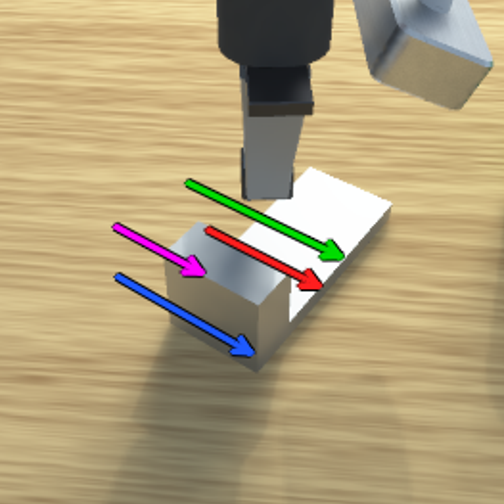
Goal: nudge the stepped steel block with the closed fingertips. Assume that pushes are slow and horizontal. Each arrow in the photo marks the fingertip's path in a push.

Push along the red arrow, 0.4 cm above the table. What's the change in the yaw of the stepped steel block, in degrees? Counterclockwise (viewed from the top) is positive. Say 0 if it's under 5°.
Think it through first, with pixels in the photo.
The push goes from [208, 230] to [318, 285].
In the photo, it goes mostly right.
The center of mass is at [264, 271]. Projected to the push's height, it's at [263, 286].
The push's line passes above the center of mass.
Pushing right, above the center of mass, turns it clockwise.
Answer: -52
